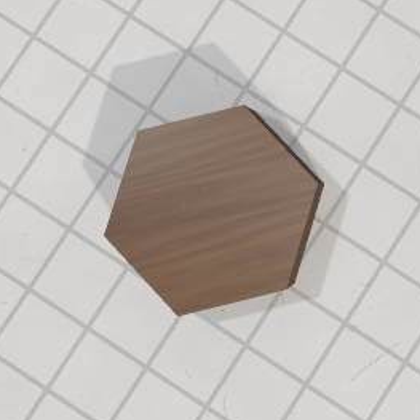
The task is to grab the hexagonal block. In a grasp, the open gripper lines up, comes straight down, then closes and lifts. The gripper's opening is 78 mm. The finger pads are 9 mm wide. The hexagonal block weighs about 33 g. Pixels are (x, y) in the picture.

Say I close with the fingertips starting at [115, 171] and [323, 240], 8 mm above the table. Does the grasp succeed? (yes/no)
yes
